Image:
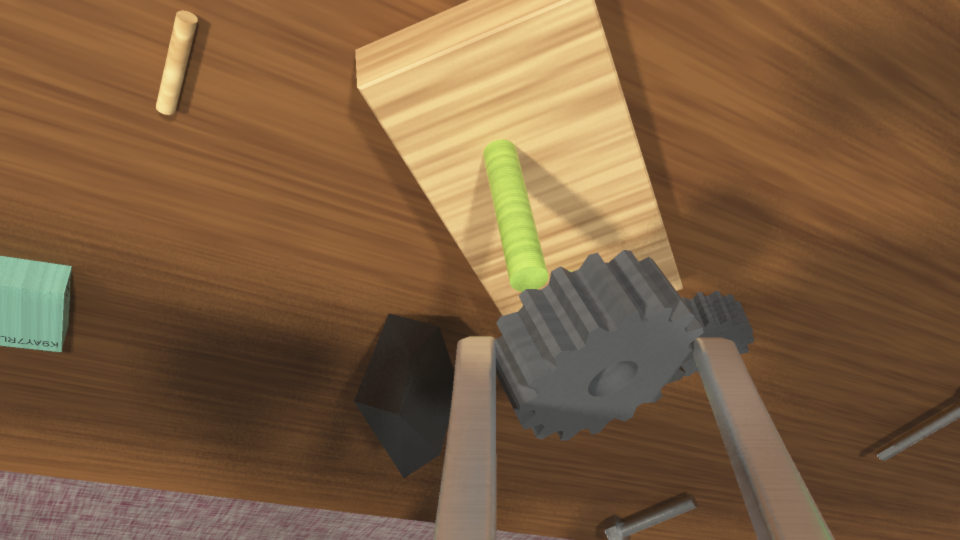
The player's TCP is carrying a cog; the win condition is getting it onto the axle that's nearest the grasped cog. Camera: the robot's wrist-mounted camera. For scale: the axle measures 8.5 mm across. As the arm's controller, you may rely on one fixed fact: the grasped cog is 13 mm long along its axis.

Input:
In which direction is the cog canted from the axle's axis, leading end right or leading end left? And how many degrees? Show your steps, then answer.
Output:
Leading end at x=577, y=320
10 mm back along its center line: x=603, y=363
If it were straight, that would be at x=590, y=367
The difference has a component of 14.2 px right
At about 5.9 px/mm, that's 14.2 / 5.9 = 2.4 mm
Its back end leans asin(2.4 / 10) = 14° that way, so its leading end points left
Final answer: Left, 14 degrees
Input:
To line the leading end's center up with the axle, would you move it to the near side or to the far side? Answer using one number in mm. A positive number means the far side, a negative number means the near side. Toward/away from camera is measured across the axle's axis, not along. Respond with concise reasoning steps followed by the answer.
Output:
Leading end at x=577, y=320, axle at x=529, y=279
Gap along the axis ≈ 26.2 mm
Pushed straight on, it lands at x=549, y=217
Its miss has a component of 54.6 px to the near side
Scale that way ≈ 3.16 px/mm
Offset = 54.6 / 3.16 = 17.3 mm
Final answer: 17.3
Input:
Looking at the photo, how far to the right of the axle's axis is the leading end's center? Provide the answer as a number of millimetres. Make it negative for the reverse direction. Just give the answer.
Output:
7.2
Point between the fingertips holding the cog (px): x=594, y=346
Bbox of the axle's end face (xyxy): [509, 266, 548, 291]
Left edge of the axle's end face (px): x=510, y=284
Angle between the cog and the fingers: 28 degrees
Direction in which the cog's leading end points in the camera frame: [-0.37, -0.69, 0.62]
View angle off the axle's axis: 51 degrees
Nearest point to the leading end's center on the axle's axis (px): x=552, y=380
